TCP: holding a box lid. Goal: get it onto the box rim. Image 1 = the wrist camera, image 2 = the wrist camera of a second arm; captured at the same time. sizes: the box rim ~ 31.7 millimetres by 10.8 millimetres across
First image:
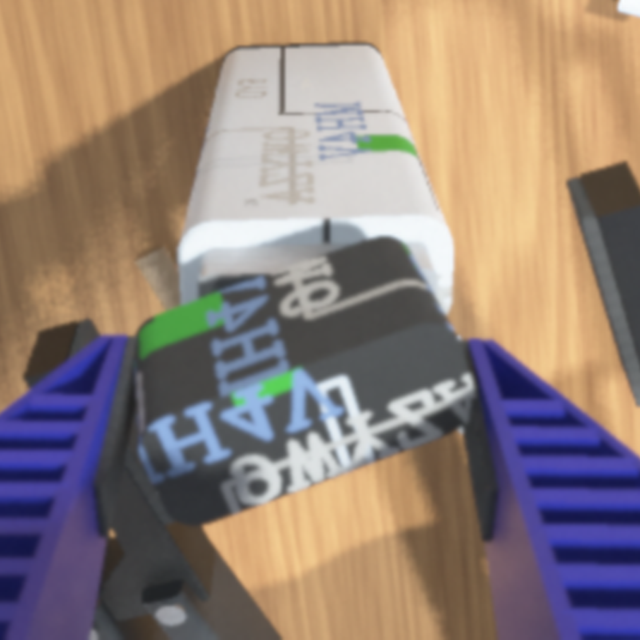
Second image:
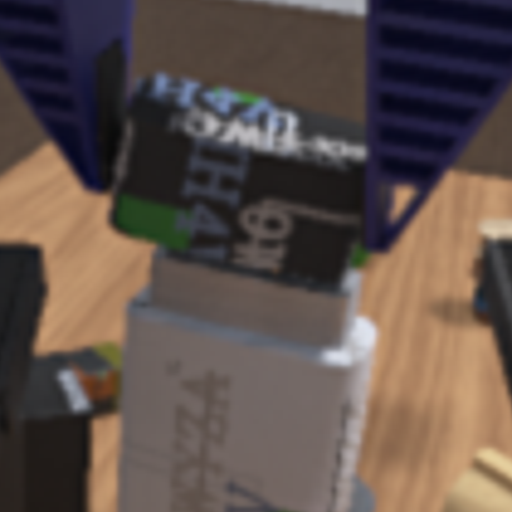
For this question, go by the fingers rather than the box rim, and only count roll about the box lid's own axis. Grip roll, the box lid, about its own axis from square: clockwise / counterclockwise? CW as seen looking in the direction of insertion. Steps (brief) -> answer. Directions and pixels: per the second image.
Across its leading end, its midline runs from x=111, y=205 to x=347, y=259
Square in the fingers, that would run from x=123, y=189 to x=342, y=277
So it's rolled about 17° counterclockwise
So: Counterclockwise
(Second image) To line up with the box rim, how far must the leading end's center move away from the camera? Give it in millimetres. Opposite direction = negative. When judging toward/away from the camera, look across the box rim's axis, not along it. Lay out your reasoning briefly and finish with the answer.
The second image: leading end at x=230, y=233, box rim at x=256, y=264
The first image: leading end at x=282, y=324, box rim at x=318, y=308
Let g be the gap along the axis, d the offset away from the second image's camera, and s the offset to the right in the second image
s ≈ -4.5 mm
In the second image it looks 4.4 mm out along the axis: 0.92 g + 0.4 d + 0.01 s = 4.4
In the first image it looks 1.7 mm out along the axis: 0.46 g - 0.86 d - 0.22 s = 1.7
Solving: g = 4.2 mm, d = 1.4 mm
So: -1.4
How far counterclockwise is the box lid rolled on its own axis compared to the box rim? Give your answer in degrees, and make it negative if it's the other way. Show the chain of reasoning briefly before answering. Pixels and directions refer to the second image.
Across its leading end, its midline runs from x=111, y=205 to x=347, y=259
Matched to the box rim, that would run from x=121, y=191 to x=343, y=276
So it's rolled about 15° counterclockwise
So: +15
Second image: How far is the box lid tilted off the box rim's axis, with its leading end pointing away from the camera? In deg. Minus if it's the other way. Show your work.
Leading end at x=230, y=233
10 mm back along its center line: x=243, y=177
If it were straight, that would be at x=235, y=171
The difference has a component of 3.7 px toward the camera
At about 2.22 px/mm, that's 3.7 / 2.22 = 1.7 mm
Its rear end leans asin(1.7 / 10) = 10° that way, so its leading end points away from the camera
So: +10
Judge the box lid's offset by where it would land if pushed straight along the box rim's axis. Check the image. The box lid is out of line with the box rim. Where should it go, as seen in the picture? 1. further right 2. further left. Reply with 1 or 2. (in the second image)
1
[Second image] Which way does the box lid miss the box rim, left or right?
left
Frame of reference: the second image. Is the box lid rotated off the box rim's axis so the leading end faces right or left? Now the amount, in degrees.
7° left
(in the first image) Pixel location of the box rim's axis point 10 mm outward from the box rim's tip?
x=320, y=347
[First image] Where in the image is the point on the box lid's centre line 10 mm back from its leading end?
x=296, y=373
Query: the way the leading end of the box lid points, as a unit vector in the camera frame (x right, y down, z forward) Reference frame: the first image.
[-0.19, -0.35, 0.92]
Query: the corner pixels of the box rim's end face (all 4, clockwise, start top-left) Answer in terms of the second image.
x=147, y=255, x=173, y=231, x=364, y=273, x=347, y=300
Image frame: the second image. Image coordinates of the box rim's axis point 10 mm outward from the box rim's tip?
x=262, y=203
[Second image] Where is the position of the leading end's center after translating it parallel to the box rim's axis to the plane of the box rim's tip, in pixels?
x=227, y=257
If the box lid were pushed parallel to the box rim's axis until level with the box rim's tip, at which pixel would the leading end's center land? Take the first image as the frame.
x=282, y=309
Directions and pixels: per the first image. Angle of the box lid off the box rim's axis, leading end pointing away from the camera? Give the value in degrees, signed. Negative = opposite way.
-7
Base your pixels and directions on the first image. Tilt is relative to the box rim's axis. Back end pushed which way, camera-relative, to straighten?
Toward the camera.
